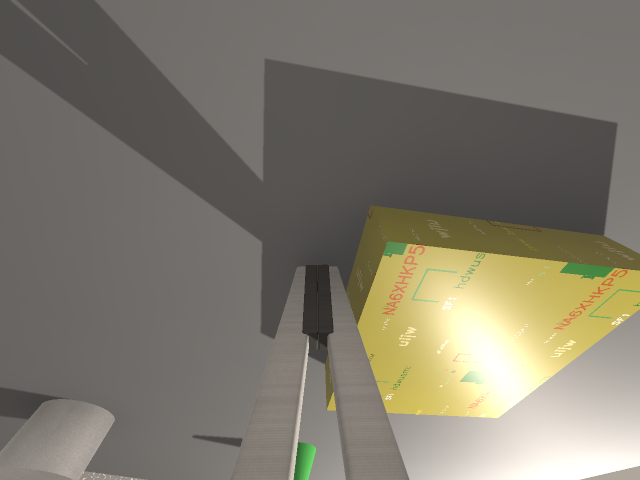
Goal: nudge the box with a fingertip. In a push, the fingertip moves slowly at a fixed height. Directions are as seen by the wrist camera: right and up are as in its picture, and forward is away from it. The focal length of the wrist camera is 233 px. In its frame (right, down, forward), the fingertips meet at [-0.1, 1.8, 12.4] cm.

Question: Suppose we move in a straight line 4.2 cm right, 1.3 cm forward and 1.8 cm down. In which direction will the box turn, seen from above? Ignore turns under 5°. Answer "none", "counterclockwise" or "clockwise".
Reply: none
